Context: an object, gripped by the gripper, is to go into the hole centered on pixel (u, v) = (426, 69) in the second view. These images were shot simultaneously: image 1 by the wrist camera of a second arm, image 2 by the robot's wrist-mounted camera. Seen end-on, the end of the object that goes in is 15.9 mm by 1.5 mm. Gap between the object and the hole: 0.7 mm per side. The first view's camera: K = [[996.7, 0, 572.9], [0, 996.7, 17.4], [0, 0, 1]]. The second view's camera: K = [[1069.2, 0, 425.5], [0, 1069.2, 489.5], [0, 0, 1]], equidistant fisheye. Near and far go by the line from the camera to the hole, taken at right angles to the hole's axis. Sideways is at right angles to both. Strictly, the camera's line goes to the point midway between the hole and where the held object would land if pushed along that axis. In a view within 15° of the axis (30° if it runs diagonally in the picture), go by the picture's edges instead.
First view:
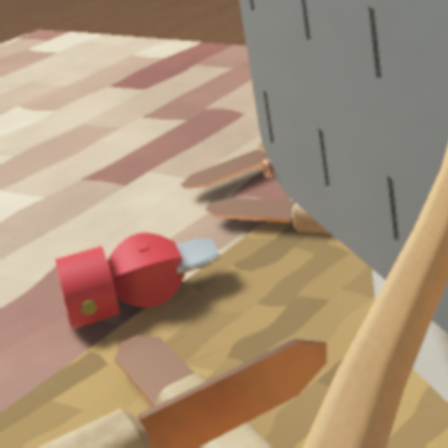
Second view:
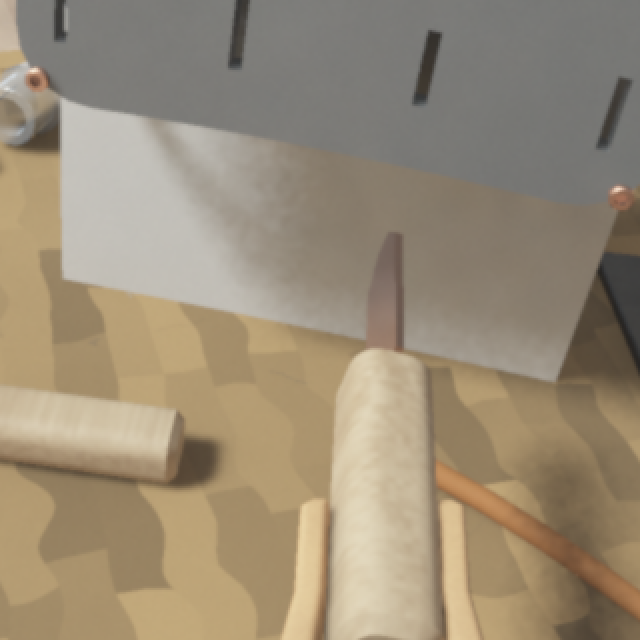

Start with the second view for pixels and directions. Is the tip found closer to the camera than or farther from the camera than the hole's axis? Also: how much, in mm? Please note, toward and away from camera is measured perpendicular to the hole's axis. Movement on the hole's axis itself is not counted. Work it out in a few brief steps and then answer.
The second view: tip at (385, 243), hole at (426, 69)
The first view: tip at (326, 352), hole at (393, 210)
Let g be the gap along the axis, d the offset away from the second view's camera, and s the offset to the right in the second view
s ≈ 0.6 mm
In the second view it looks 36.2 mm out along the axis: 0.4 g + 0.92 d = 36.2
In the first view it looks 25.3 mm out along the axis: 0.92 g + 0.2 d - 0.33 s = 25.3
Solving: g = 21.2 mm, d = 30.1 mm
=> farther, 30.1 mm
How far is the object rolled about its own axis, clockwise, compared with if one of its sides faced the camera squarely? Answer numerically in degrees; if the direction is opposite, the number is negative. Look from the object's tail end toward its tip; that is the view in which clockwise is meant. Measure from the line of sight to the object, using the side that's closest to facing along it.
19
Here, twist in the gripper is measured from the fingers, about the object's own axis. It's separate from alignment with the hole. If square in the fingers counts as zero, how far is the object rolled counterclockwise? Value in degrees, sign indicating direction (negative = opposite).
-19
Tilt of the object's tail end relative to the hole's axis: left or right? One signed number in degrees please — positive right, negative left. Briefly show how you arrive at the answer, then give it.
Tip at (385, 243)
50 mm back along its center line: (383, 405)
If it were straight, that would be at (345, 405)
The difference has a component of 36.9 px right
At about 6.05 px/mm, that's 36.9 / 6.05 = 6.1 mm
Its tail end leans asin(6.1 / 50) = 7° that way, so its tip points left
=> 7
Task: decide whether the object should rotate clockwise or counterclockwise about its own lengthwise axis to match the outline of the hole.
counterclockwise
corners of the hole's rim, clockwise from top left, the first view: (386, 175), (392, 179), (399, 244), (394, 239)
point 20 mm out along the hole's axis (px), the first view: (315, 238)
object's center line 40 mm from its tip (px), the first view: (160, 435)
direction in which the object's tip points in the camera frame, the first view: [0.71, -0.21, 0.68]
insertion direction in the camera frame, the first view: [0.79, -0.22, 0.58]
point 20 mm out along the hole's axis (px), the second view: (415, 110)
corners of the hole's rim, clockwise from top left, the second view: (428, 29), (442, 32), (425, 107), (411, 104)
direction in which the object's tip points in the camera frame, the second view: [-0.02, -0.71, 0.70]
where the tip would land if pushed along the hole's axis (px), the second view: (397, 192)
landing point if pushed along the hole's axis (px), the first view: (404, 317)
